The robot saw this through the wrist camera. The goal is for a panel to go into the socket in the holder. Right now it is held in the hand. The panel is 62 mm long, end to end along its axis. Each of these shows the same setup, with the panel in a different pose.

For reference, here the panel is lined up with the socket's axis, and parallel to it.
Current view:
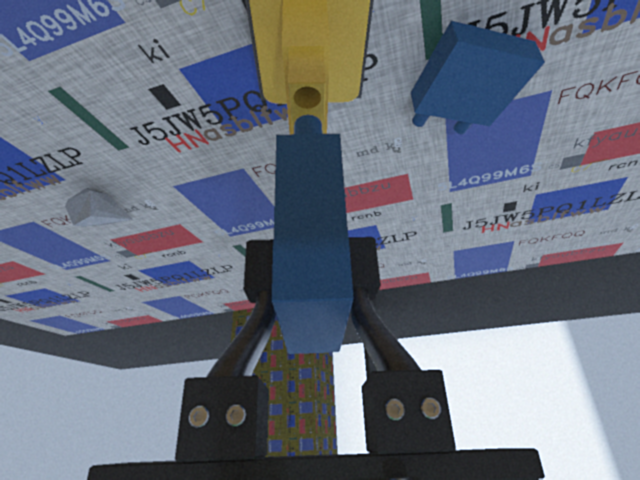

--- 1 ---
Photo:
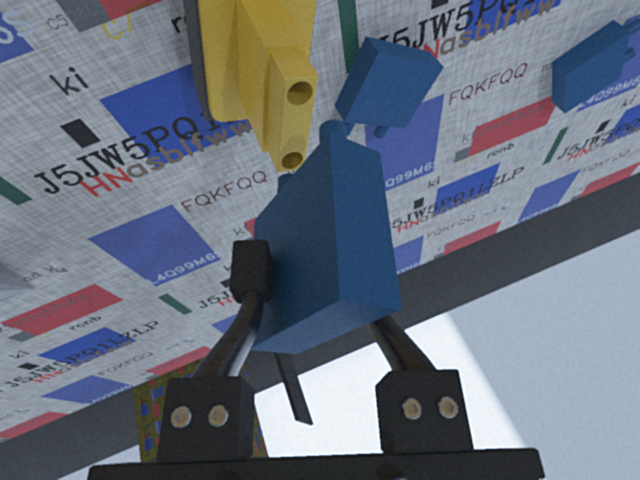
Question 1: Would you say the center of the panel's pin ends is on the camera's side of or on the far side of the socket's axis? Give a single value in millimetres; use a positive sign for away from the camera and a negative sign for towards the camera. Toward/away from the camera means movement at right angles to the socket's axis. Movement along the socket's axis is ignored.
-0.1

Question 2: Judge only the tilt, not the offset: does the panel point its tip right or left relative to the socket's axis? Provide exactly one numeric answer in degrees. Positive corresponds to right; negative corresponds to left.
19

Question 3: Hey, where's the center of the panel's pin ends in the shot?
[308, 155]

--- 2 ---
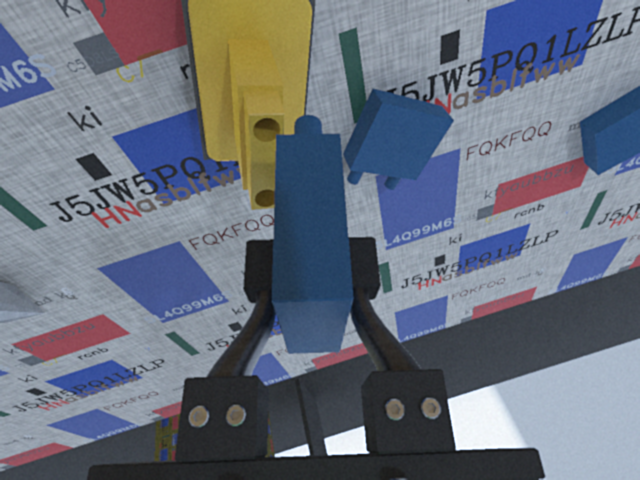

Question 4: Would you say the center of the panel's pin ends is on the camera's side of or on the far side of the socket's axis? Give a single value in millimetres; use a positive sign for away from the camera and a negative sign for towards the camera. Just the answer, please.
-3.4

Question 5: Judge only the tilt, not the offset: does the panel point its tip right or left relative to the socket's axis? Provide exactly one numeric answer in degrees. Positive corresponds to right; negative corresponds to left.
13

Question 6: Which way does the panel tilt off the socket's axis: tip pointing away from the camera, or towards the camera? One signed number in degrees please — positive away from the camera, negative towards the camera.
-11

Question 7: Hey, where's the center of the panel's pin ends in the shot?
[308, 155]

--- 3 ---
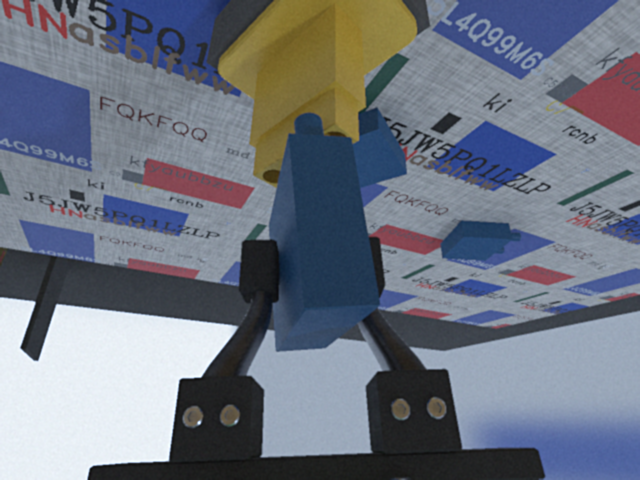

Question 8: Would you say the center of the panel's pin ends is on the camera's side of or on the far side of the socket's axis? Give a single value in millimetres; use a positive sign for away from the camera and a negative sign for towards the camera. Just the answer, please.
-5.2

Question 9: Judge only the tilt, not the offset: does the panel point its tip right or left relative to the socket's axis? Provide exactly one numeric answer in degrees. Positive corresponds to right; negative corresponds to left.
-7

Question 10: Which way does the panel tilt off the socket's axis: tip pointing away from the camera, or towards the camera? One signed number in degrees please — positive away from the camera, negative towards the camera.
-1

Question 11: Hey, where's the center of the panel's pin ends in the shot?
[299, 152]
